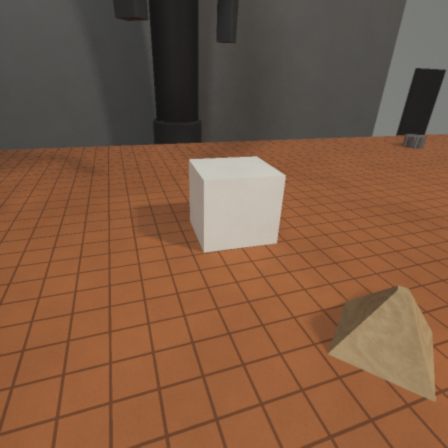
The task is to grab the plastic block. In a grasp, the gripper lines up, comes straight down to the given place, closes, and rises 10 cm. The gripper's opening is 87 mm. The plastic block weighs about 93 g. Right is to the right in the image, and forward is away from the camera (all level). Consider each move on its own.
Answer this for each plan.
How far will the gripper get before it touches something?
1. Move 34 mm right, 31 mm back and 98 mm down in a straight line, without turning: About 79 mm
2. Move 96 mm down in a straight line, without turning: All the way
